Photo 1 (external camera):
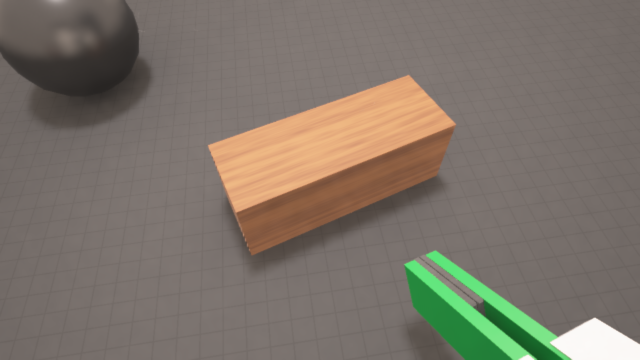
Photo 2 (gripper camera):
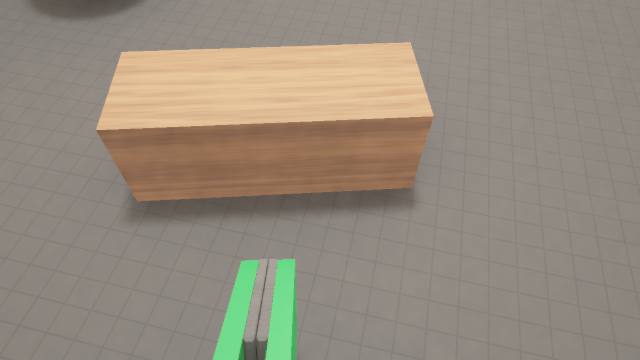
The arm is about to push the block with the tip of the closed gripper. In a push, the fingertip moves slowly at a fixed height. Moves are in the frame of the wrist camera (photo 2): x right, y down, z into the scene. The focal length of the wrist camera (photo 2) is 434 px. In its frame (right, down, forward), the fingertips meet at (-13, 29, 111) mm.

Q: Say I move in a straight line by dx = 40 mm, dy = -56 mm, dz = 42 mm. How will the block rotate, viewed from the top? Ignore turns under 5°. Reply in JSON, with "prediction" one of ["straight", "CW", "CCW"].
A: {"prediction": "CCW"}

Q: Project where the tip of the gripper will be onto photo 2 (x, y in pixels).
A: (397, 103)

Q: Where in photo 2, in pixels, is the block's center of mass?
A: (272, 122)
